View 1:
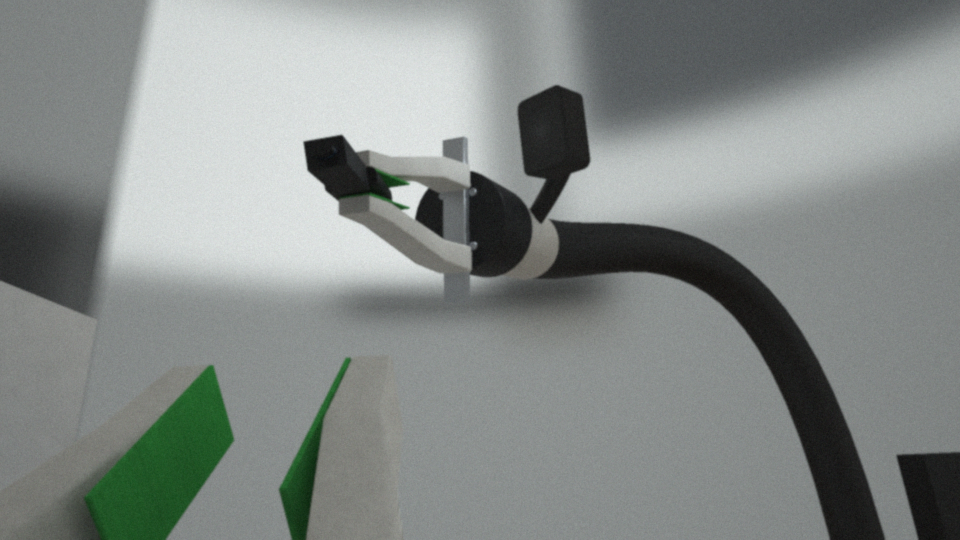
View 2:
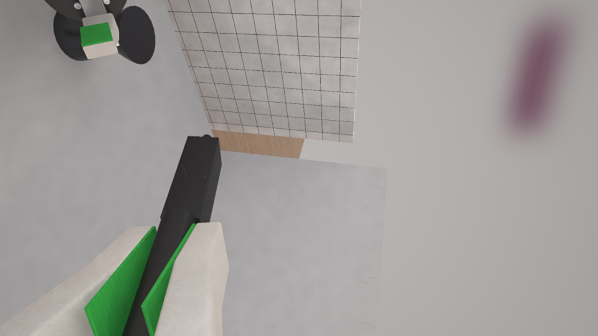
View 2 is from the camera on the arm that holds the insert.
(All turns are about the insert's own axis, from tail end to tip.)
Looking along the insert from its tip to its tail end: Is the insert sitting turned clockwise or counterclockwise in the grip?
counterclockwise
